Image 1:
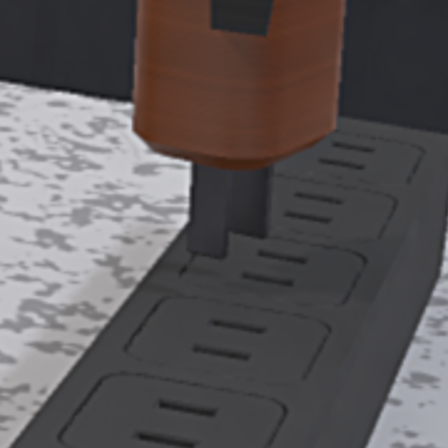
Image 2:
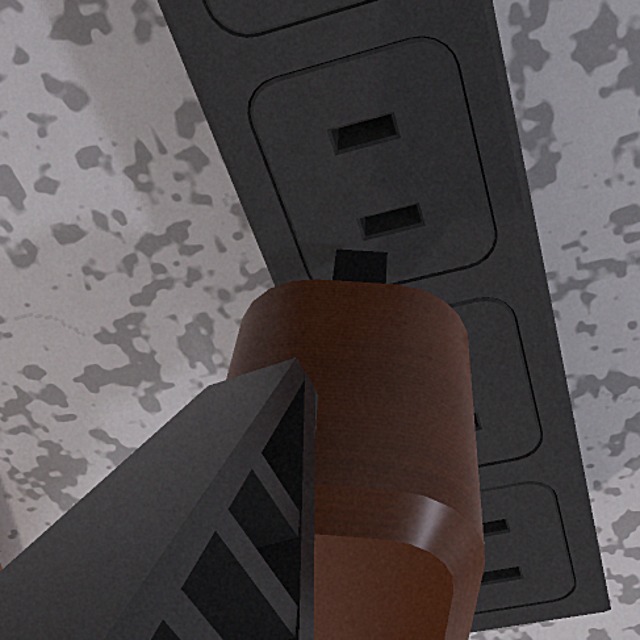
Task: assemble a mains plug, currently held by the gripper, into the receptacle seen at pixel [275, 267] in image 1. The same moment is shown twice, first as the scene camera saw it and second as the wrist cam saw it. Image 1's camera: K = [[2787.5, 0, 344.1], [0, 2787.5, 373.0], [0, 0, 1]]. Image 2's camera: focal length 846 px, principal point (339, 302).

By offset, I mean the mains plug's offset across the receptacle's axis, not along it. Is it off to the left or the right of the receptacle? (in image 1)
left
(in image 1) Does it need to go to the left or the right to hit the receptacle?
right
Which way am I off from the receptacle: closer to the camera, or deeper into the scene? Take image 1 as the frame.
Closer to the camera.
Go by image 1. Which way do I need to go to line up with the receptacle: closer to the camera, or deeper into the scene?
Deeper into the scene.
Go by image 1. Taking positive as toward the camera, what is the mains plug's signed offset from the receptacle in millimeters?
+11 mm
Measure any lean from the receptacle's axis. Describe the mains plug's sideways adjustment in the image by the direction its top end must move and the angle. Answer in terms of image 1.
Right, 3.4°
